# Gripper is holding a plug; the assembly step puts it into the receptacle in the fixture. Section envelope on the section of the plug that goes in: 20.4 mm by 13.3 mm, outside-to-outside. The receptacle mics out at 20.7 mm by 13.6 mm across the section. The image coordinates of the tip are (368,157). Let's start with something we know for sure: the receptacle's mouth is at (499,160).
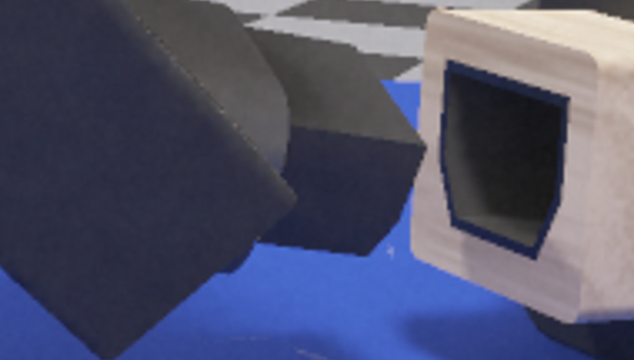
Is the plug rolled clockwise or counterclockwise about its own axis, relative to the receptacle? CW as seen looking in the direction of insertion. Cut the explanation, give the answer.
clockwise
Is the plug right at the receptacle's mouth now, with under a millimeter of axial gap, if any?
no
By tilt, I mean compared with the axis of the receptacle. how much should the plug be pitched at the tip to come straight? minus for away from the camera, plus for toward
-2°
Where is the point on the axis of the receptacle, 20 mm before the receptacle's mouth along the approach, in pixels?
(303,167)
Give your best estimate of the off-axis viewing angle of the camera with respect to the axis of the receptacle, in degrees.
60°
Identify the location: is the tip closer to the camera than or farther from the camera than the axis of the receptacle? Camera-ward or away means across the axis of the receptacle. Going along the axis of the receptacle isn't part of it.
farther
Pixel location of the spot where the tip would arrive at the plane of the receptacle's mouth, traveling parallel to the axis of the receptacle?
(471,153)
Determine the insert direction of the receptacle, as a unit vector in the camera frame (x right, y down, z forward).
[0.78, 0.02, 0.62]
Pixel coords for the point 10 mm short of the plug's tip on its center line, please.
(268,142)
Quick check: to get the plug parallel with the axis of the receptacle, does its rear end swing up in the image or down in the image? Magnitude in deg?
down, 9°
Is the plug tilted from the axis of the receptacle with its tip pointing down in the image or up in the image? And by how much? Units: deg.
down, 9°
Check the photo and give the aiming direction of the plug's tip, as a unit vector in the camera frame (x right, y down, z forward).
[0.80, 0.18, 0.57]
